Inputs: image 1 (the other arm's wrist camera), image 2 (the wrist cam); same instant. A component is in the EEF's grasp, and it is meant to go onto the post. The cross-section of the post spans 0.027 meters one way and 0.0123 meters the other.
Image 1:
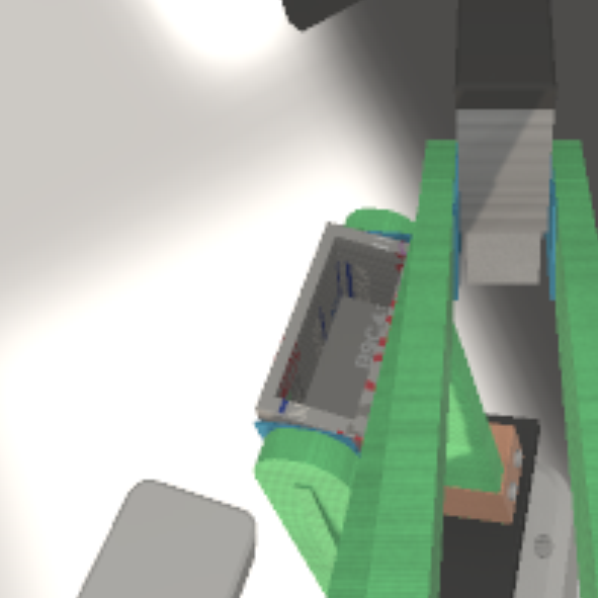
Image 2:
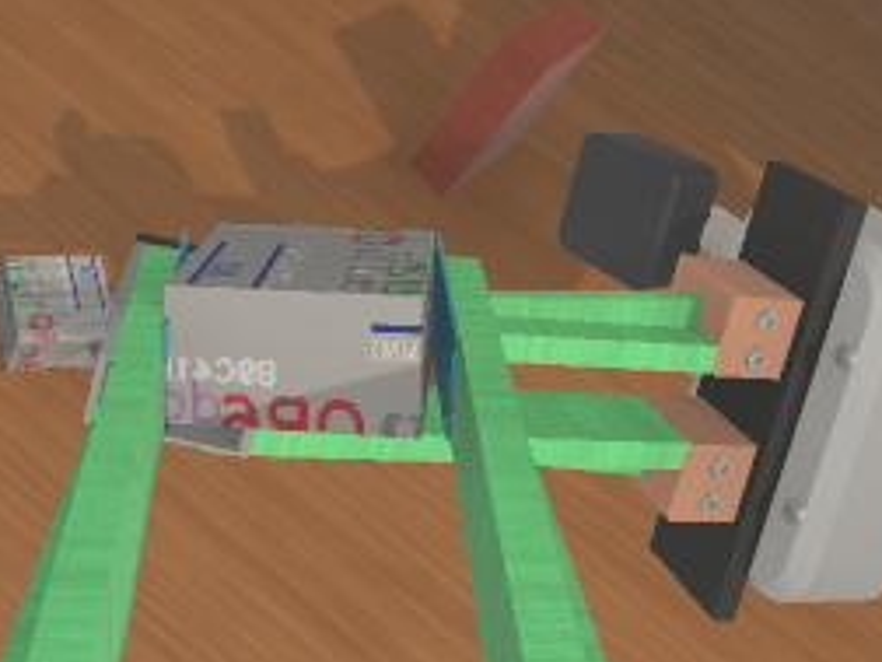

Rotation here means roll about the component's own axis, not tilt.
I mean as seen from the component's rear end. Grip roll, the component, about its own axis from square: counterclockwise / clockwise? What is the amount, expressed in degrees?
2° counterclockwise
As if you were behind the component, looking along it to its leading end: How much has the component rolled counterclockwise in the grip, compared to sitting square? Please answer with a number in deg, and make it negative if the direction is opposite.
2
